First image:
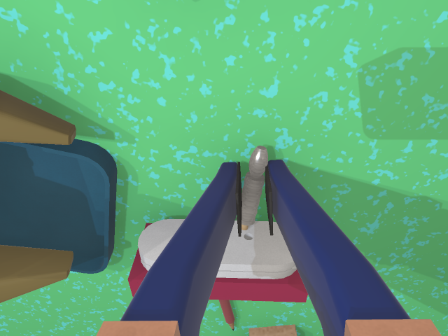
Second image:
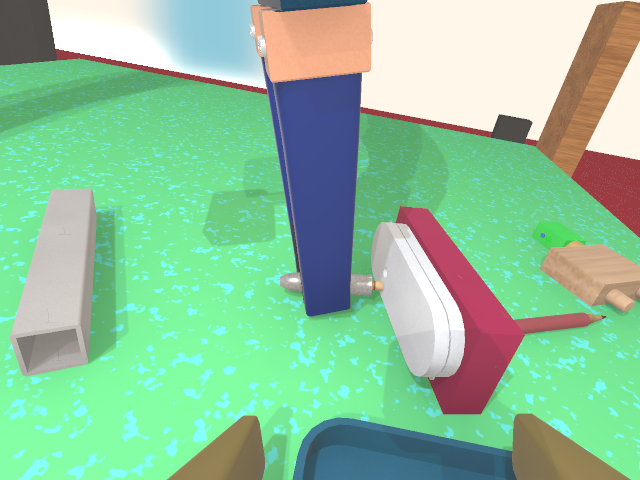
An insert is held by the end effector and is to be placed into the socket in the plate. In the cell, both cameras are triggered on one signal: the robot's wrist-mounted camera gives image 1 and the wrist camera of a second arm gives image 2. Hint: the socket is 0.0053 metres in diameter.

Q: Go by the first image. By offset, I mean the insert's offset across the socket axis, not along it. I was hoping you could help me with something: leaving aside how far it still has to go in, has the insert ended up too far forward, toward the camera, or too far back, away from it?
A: back

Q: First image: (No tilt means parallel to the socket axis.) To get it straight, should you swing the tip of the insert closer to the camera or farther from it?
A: farther

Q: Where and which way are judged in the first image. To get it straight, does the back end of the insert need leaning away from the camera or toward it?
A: Toward the camera

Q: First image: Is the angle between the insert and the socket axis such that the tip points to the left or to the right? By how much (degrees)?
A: left, 8 degrees

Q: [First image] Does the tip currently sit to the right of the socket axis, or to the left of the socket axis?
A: left

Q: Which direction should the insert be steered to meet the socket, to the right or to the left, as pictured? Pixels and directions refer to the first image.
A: It should be steered to the right.

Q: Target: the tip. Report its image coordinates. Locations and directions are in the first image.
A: (243, 227)

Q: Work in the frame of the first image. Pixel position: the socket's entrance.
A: (248, 236)

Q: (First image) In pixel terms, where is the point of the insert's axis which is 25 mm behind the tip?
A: (251, 191)

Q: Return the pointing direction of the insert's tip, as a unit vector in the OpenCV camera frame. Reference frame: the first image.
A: [-0.14, 0.86, 0.49]

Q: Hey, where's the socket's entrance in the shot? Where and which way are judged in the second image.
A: (385, 272)

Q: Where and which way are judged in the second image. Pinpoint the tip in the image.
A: (382, 285)

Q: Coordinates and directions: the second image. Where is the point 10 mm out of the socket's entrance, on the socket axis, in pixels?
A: (365, 271)

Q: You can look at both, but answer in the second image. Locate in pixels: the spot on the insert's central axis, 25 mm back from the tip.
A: (332, 283)

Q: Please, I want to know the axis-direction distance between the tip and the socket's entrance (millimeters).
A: 0.5 mm

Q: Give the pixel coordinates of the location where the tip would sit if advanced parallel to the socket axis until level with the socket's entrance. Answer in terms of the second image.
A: (383, 285)

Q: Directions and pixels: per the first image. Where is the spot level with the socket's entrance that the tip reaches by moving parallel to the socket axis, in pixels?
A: (243, 228)

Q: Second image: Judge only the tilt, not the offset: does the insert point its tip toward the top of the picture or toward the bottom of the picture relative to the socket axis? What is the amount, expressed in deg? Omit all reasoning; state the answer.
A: up, 1 degree

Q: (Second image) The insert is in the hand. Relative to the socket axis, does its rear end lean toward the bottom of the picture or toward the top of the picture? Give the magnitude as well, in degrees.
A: down, 1 degree

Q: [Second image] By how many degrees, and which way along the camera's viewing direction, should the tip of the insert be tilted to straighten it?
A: 10° away from the camera

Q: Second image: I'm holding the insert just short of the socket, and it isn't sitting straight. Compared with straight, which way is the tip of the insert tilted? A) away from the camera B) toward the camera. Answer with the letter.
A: B
